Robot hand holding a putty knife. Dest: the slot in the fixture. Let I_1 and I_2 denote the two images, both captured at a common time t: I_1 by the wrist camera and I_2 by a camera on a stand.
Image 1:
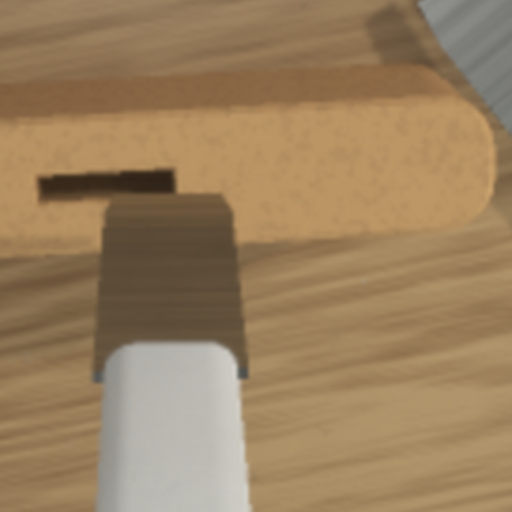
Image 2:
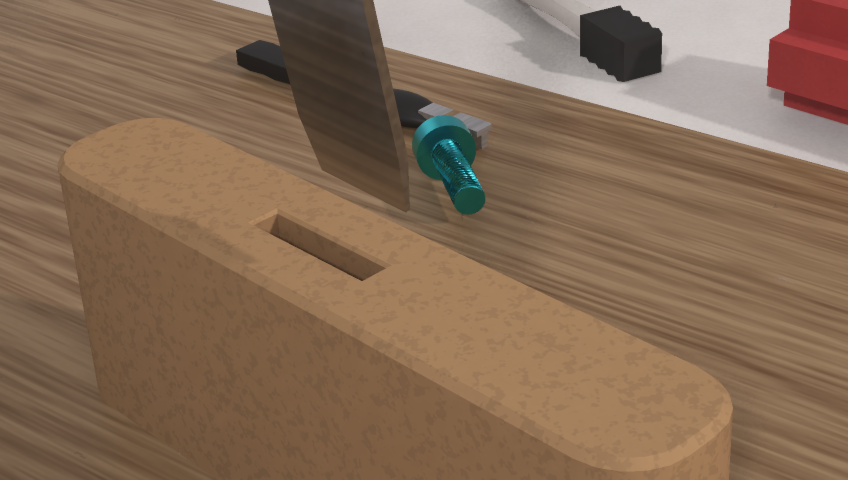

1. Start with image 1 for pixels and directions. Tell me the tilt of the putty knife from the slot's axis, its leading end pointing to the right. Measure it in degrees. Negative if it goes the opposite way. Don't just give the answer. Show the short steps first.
Leading end at (167, 195)
50 mm back along its center line: (170, 346)
If it were straight, that would be at (169, 280)
The difference has a component of 0.1 px to the right
At about 8.18 px/mm, that's 0.1 / 8.18 = 0.0 mm
Its rear end leans asin(0.0 / 50) = 0° that way
Final answer: 0
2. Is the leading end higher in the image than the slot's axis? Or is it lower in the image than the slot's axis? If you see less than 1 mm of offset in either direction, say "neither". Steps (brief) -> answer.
Leading end at (167, 195), slot at (105, 186)
Gap along the axis ≈ 11.2 mm
Pushed straight in, it lands at (167, 180)
Its miss has a component of 4.7 px toward the top of the picture
Scale that way ≈ 6.36 px/mm
Offset = 4.7 / 6.36 = 0.7 mm
Final answer: neither
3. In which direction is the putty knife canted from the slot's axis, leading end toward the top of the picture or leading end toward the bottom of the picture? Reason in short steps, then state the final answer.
Leading end at (167, 195)
50 mm back along its center line: (170, 346)
If it were straight, that would be at (169, 280)
The difference has a component of 68.0 px toward the bottom of the picture
At about 7.94 px/mm, that's 68.0 / 7.94 = 8.6 mm
Its rear end leans asin(8.6 / 50) = 10° that way, so its leading end points toward the top of the picture
Final answer: up
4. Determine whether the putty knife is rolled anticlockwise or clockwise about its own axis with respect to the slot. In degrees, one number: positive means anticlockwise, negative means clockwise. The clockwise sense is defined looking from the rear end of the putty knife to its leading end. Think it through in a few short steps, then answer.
Across its leading end, its midline runs from (115, 196) to (220, 194)
Matched to the slot, that would run from (115, 198) to (220, 192)
So it's rolled about 2° clockwise
Final answer: -2
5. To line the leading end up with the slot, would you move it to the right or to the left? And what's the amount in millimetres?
left, 9.7 mm
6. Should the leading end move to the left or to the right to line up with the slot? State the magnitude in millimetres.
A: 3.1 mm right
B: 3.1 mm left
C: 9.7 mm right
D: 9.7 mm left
D
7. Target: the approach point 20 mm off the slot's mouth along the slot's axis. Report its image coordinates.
(101, 214)
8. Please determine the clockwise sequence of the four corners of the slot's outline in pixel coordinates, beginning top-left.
(35, 176), (173, 169), (175, 195), (37, 203)
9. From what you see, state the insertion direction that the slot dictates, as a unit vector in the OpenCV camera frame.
[-0.06, -0.20, 0.98]
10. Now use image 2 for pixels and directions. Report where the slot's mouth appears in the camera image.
(317, 243)
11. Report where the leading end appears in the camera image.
(364, 189)
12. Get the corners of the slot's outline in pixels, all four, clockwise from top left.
(252, 222), (276, 210), (386, 265), (362, 278)
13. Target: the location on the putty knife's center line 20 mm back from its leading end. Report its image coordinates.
(330, 47)
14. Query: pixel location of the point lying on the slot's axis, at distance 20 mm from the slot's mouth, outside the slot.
(304, 102)
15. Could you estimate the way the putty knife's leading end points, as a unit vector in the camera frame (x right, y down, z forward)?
[0.18, 0.79, 0.59]
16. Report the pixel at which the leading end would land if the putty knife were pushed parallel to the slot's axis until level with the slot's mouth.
(370, 268)
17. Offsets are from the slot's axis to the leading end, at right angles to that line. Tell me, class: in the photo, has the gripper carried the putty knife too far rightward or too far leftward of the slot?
It has carried it too far rightward.
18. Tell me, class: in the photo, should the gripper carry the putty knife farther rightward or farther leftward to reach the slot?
It should carry it farther leftward.
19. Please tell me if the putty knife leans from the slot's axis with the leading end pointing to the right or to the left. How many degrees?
right, 8°
